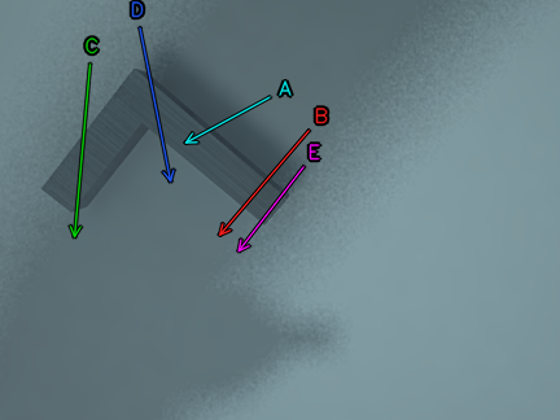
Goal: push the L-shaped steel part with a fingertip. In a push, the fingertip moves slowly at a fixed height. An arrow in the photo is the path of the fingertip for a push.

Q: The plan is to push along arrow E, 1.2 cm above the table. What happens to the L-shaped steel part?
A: It slides, and turns clockwise by about 30° (seen from above).
